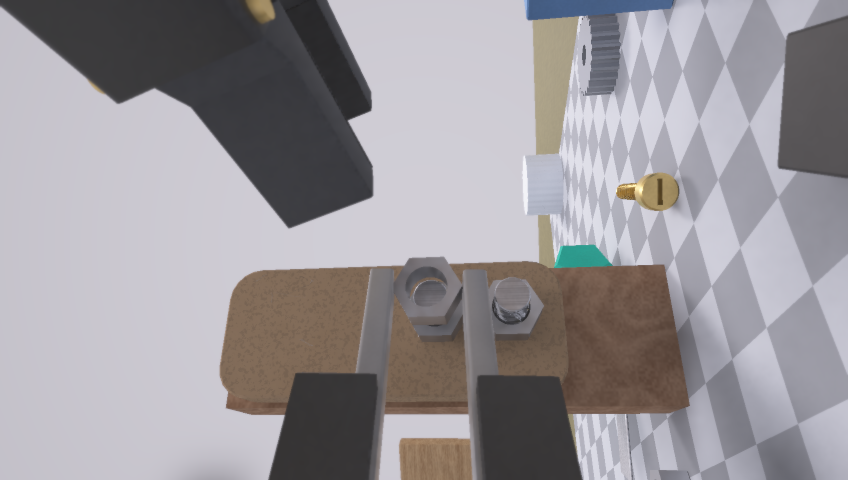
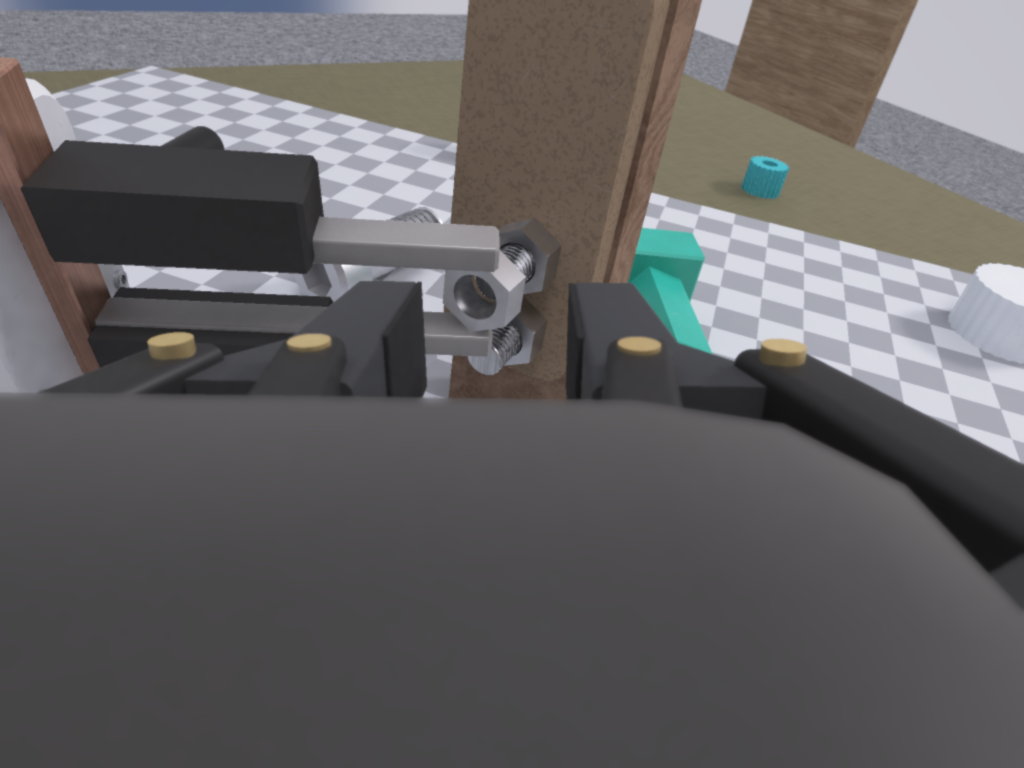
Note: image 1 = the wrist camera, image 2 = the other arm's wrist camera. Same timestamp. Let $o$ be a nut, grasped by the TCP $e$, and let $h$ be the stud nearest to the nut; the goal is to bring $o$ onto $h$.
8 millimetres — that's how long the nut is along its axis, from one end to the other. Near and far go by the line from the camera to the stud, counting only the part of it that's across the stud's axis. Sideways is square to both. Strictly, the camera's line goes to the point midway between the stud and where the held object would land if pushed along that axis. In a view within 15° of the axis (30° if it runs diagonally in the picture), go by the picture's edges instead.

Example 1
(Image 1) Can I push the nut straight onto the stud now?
Yes. It's lined up and straight, so push it straight on.
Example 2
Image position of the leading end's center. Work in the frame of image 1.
(429, 296)
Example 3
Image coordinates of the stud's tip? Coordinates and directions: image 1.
(430, 296)
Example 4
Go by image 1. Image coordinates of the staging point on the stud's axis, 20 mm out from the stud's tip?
(421, 270)
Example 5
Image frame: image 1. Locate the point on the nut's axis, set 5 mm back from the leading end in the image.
(427, 290)
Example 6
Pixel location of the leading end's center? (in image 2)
(492, 282)
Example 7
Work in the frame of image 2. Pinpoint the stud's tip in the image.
(493, 282)
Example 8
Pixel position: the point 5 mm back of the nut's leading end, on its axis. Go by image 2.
(482, 291)
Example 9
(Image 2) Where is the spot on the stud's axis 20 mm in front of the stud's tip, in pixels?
(448, 320)
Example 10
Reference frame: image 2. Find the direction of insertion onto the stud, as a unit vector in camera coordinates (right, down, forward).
[0.45, -0.51, 0.74]
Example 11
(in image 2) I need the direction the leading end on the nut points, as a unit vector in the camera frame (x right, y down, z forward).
[0.45, -0.51, 0.74]
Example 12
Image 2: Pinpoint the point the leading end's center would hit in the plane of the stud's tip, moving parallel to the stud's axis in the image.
(493, 282)
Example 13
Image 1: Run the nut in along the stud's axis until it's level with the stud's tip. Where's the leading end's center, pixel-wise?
(430, 296)
